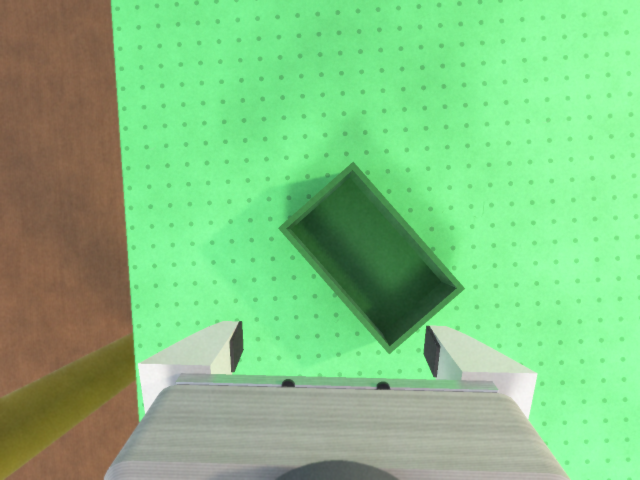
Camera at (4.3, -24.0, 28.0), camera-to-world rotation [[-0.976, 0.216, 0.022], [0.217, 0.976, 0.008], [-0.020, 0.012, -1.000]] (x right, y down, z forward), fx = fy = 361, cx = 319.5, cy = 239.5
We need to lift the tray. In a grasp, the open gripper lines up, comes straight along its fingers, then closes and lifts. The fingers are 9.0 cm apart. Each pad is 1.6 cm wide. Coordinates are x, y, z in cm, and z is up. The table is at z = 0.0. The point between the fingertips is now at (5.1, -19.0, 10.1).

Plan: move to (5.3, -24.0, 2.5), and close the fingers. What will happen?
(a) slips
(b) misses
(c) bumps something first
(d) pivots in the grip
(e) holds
e
